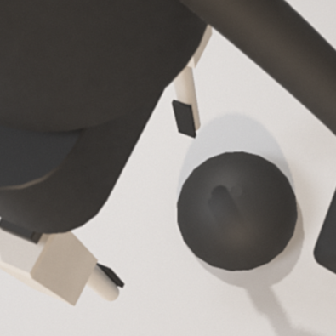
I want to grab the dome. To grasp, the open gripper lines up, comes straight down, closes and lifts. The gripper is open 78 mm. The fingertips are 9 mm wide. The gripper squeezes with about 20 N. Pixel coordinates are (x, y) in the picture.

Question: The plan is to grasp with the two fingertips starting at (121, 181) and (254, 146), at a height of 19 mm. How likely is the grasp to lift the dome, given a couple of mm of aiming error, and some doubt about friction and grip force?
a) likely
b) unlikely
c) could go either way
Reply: b
